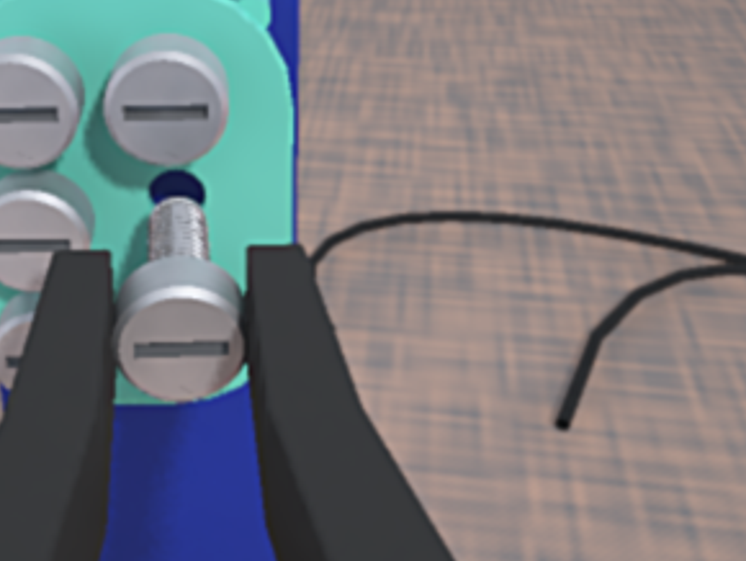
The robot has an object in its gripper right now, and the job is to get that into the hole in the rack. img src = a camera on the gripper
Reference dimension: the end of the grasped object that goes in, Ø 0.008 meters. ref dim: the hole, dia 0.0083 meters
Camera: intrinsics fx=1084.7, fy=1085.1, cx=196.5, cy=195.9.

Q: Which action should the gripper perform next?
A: Tilt the object's tail end 3.4° left, pivoting on its tip. Then slide it straight in.
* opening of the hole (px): (176, 195)
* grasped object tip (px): (177, 222)
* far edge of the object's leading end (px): (175, 247)
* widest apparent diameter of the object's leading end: 58 px
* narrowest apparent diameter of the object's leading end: 50 px
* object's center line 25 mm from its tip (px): (180, 330)
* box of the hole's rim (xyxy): [147, 169, 206, 221]
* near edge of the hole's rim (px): (179, 169)
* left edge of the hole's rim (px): (147, 192)
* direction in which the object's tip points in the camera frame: [-0.03, -0.46, 0.89]
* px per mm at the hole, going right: 7.2
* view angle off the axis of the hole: 27.3°
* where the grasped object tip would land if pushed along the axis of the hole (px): (180, 193)
